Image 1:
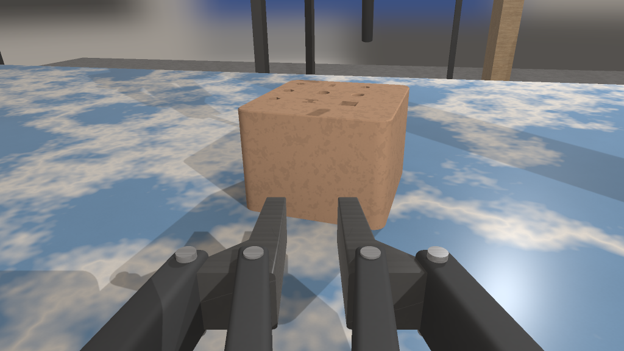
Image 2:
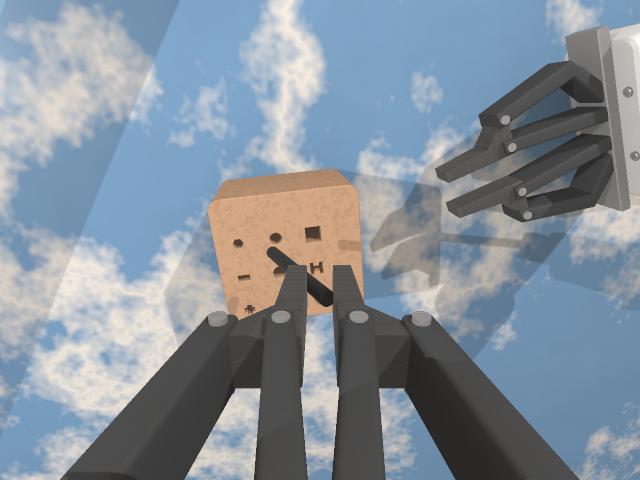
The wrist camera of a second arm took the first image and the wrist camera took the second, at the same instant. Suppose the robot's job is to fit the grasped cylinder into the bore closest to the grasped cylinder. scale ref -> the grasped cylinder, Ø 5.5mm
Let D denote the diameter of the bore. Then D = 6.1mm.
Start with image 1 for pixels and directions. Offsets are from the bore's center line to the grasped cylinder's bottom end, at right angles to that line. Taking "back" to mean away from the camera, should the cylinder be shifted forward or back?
forward
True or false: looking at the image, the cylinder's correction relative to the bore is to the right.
False
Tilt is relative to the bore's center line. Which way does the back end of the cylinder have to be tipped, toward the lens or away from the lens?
Away from the lens
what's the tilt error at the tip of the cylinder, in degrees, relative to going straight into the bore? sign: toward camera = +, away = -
-18°
